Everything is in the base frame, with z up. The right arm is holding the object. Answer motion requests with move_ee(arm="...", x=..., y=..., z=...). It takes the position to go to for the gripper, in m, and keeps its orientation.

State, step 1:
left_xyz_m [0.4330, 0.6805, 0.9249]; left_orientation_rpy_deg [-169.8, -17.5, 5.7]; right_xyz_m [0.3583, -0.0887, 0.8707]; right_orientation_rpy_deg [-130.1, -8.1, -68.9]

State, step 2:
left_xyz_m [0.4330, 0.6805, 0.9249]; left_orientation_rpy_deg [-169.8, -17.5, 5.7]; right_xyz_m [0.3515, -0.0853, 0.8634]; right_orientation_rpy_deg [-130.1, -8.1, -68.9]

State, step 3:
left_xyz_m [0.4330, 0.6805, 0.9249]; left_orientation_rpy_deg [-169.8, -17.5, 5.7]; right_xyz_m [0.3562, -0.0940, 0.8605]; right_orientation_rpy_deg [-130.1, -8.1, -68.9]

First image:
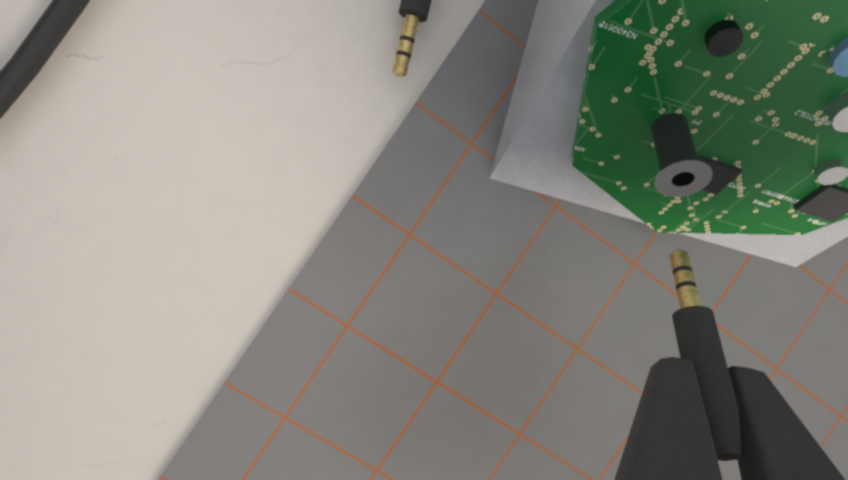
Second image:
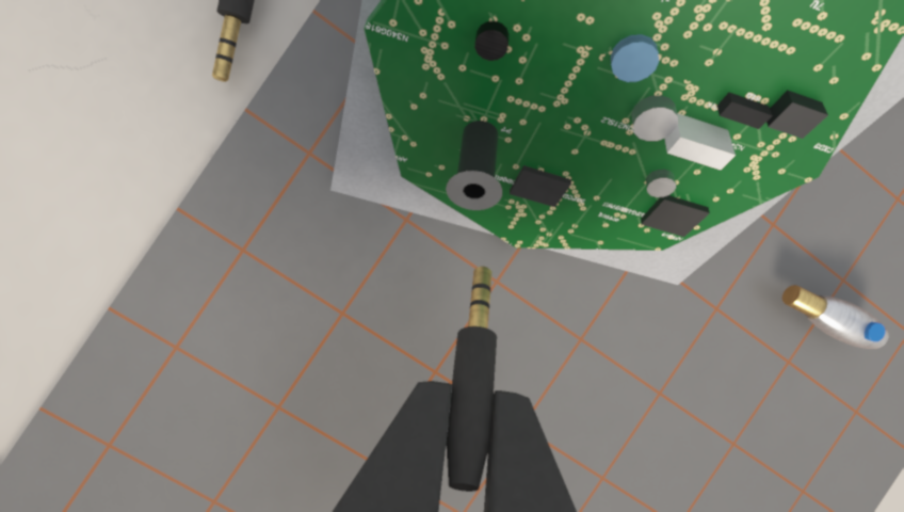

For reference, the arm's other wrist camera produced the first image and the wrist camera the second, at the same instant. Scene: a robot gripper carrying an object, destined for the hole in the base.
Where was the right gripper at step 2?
[0.3515, -0.0853, 0.8634]
